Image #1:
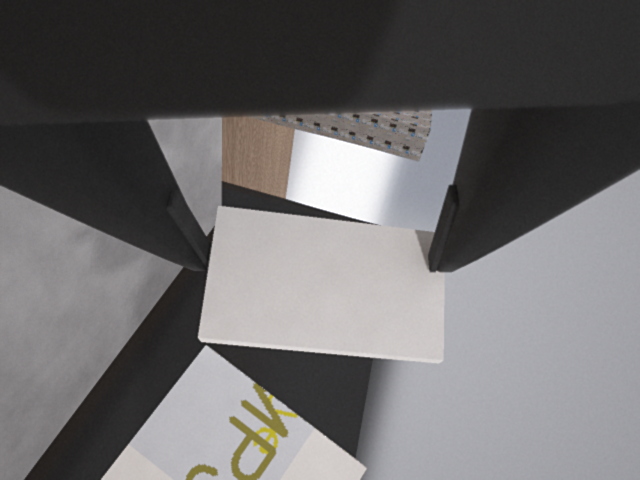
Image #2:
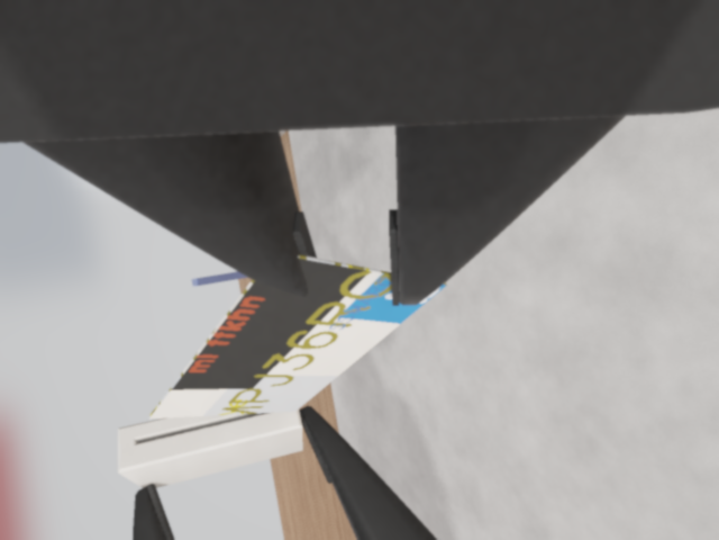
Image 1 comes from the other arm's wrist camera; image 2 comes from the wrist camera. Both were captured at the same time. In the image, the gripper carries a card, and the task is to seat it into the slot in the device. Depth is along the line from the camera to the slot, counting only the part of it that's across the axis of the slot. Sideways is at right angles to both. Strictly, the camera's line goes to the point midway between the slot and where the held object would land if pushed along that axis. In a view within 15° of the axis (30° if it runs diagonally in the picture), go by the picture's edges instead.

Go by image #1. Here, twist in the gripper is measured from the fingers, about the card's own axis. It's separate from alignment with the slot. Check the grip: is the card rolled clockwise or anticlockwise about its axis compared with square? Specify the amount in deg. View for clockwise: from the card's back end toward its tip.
24° anticlockwise

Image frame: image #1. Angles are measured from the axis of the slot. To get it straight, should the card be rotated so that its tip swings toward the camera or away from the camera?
Toward the camera

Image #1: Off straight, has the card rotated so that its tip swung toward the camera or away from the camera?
Away from the camera

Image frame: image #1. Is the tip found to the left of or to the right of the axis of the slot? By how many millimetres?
7.5 mm left

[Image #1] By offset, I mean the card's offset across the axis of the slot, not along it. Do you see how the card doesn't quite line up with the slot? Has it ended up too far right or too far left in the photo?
It's ended up too far left.

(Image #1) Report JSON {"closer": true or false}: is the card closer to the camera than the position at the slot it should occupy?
{"closer": true}

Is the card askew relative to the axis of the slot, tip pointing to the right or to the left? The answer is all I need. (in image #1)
right

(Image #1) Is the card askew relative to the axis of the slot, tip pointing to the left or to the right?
right
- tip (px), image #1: (285, 405)
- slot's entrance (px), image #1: (317, 352)
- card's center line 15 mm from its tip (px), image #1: (250, 455)
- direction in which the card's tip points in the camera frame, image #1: [0.59, -0.77, 0.24]
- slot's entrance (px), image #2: (212, 423)
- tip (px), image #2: (229, 413)
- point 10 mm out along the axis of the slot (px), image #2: (207, 415)
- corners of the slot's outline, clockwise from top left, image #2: (136, 438), (282, 404), (283, 408), (137, 443)
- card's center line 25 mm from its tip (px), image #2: (261, 382)
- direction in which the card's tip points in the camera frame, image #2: [-0.56, 0.57, 0.59]
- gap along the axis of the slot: 14.6 mm
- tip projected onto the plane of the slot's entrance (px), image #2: (234, 425)
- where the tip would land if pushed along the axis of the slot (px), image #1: (290, 349)

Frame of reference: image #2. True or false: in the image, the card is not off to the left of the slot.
True
